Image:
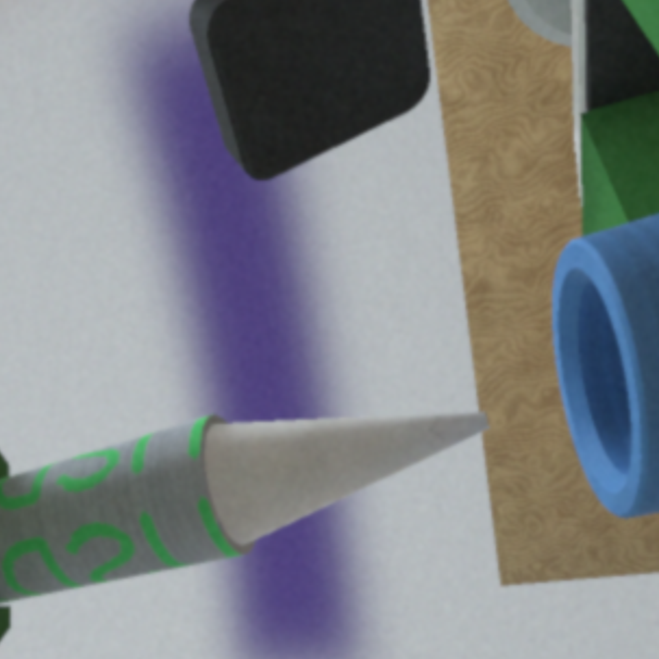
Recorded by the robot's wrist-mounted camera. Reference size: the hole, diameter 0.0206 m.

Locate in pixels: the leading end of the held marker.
(487, 420)
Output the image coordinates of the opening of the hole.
(591, 382)
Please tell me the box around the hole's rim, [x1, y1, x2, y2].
[562, 283, 625, 478]
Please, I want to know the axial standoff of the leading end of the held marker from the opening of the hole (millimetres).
10 mm
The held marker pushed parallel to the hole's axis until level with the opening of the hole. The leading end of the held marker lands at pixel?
(588, 396)
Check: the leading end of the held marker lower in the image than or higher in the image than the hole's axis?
lower
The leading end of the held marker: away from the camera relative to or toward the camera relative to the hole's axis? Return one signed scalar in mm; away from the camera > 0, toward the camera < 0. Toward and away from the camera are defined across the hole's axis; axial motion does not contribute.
2
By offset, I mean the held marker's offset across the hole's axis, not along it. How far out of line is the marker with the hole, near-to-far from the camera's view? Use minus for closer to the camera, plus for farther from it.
+2 mm
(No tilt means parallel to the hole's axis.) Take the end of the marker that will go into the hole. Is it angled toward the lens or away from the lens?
Toward the lens
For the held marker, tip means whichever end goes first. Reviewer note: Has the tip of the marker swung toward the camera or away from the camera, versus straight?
The tip has swung 10° toward the camera.
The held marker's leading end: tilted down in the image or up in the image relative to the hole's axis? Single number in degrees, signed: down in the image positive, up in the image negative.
-1
